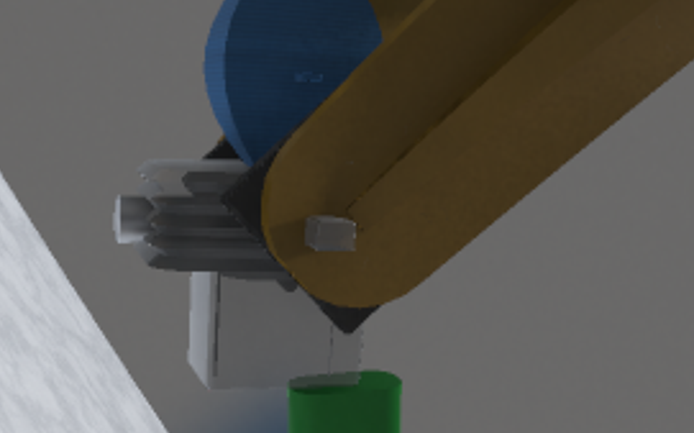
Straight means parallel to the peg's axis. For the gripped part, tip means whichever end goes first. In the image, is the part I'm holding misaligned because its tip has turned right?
No
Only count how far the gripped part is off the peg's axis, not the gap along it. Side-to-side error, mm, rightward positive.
-8.6 mm
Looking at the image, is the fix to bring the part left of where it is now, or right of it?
The fix is to bring it right.
